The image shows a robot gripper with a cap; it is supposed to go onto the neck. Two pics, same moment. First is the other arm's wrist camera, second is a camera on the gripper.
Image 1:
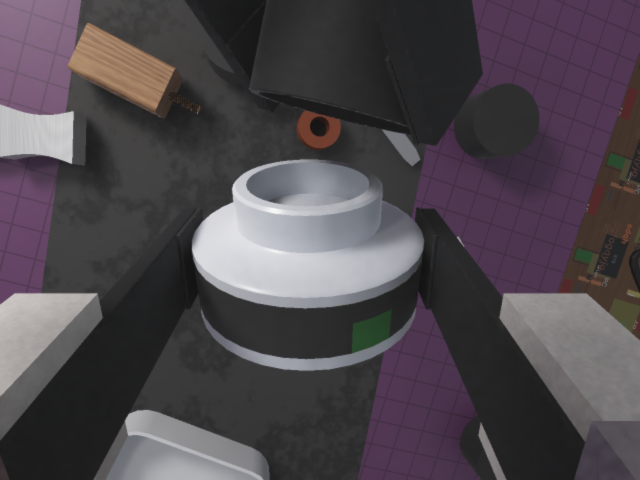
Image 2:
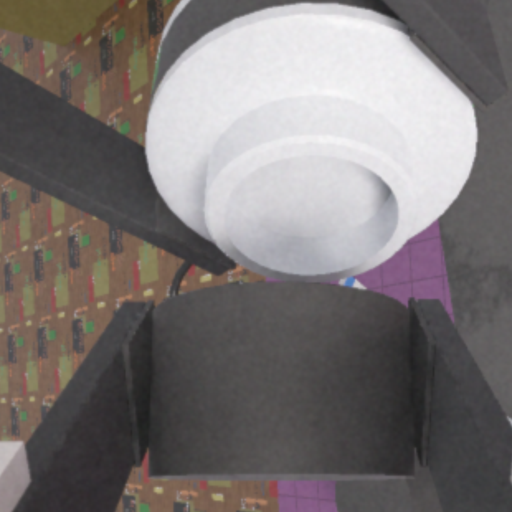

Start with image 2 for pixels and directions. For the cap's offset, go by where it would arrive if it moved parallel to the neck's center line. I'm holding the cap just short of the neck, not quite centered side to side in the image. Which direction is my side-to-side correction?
Rightward.

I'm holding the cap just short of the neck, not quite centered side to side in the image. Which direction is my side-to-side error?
Leftward.

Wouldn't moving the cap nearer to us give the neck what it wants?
Yes

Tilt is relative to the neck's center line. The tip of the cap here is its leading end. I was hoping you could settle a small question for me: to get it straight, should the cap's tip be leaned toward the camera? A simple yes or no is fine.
No

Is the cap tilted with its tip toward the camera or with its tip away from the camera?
It's tilted 20° with its tip toward the camera.
